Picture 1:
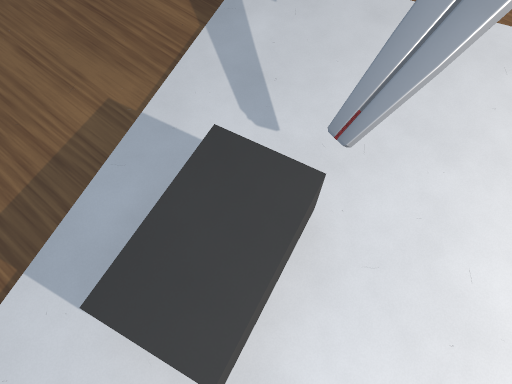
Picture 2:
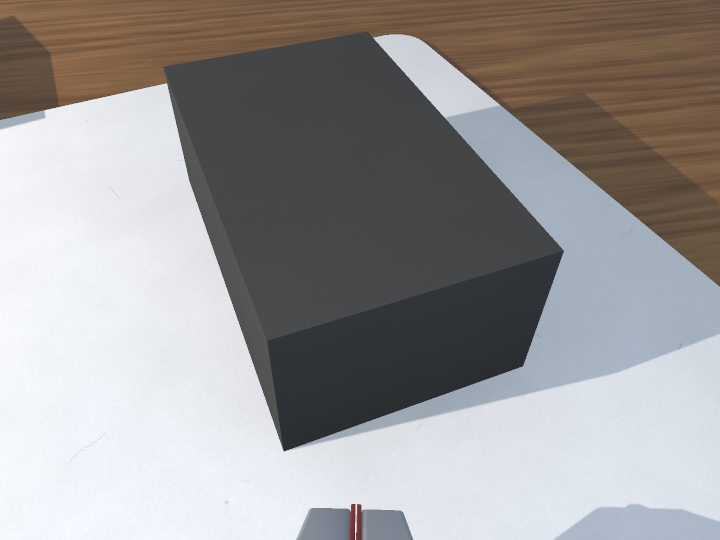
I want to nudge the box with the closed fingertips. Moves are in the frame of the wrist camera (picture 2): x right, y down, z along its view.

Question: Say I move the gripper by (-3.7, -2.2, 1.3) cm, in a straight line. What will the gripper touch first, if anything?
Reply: Nothing

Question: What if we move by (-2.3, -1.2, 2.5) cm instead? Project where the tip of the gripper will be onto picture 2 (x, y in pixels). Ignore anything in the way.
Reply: (241, 412)

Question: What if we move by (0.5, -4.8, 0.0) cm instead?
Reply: (386, 224)

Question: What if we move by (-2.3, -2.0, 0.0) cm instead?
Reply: (206, 401)

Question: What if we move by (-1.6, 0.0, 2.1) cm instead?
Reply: (270, 482)
